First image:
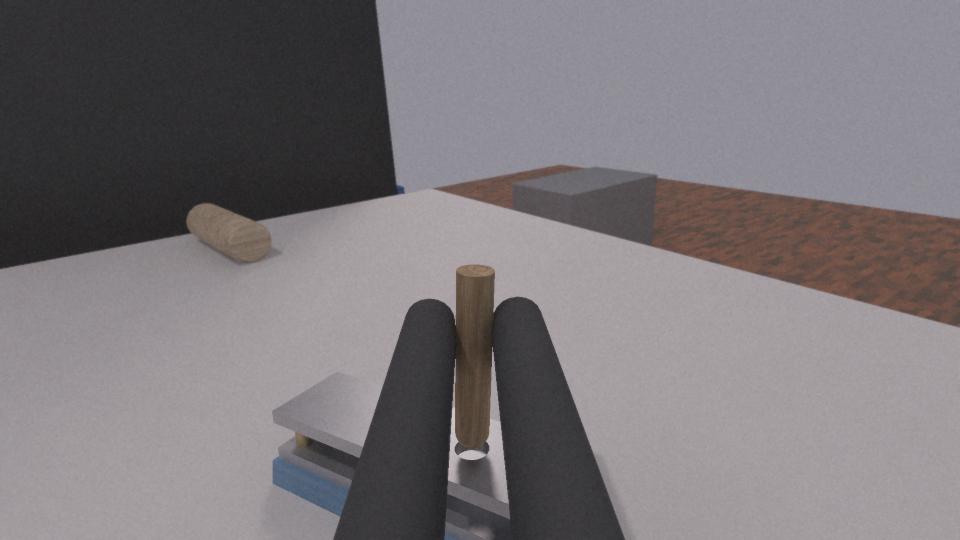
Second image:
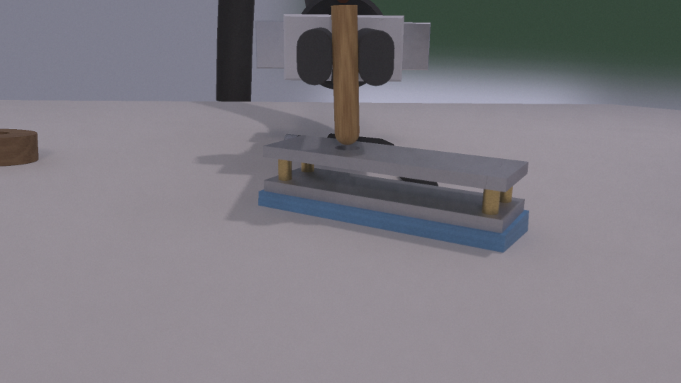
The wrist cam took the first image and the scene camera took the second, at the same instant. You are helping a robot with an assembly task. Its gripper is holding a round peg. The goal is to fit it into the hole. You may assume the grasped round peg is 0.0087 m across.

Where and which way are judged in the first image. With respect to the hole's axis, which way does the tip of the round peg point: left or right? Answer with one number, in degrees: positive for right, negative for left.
-2.1

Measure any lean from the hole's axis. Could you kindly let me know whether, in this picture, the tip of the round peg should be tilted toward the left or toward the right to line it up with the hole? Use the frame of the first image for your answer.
The tip should be tilted toward the right.
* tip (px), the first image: (471, 444)
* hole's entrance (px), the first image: (472, 448)
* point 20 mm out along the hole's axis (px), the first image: (470, 378)
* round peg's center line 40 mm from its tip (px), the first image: (474, 298)
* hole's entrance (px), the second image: (347, 147)
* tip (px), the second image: (347, 144)
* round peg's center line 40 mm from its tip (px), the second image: (344, 26)
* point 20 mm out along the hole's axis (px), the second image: (348, 90)
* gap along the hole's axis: 1 mm
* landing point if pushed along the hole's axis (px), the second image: (347, 147)
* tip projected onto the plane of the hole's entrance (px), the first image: (472, 448)

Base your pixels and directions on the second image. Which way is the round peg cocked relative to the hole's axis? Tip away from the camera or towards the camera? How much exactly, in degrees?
towards, 1.1°

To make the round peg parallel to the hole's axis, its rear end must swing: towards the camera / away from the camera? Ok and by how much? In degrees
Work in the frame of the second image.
towards, 1.1°
